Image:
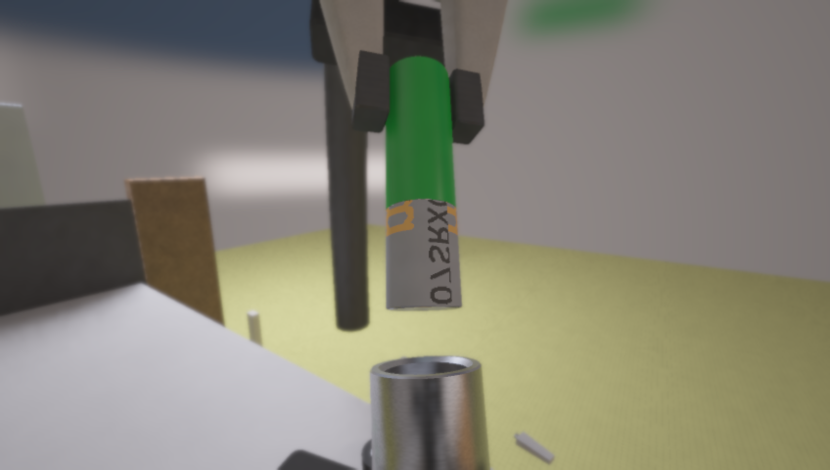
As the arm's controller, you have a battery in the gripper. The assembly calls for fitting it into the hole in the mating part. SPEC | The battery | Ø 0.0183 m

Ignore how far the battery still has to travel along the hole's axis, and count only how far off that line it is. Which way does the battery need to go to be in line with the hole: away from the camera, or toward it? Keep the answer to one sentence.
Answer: It needs to go away from the camera.
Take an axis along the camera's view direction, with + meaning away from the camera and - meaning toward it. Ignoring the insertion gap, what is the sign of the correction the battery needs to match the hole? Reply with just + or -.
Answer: +
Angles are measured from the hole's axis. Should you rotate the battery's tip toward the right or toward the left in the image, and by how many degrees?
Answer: Toward the right, 2°
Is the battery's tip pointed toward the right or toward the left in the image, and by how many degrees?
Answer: Toward the left, 2°
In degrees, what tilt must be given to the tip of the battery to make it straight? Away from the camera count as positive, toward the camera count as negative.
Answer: +5°
